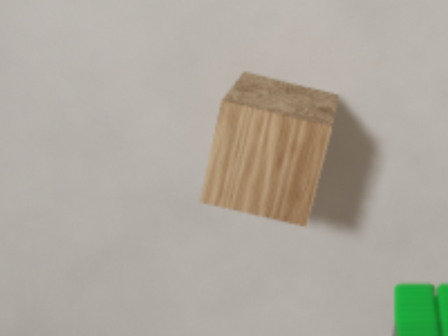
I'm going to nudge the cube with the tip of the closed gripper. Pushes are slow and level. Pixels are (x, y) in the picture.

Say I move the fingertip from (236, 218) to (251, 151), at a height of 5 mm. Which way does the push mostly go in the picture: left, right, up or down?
up

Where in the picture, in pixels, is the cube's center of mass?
(273, 145)

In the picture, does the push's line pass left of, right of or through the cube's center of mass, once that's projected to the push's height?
Left of it

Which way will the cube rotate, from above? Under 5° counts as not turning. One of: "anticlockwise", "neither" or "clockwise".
clockwise
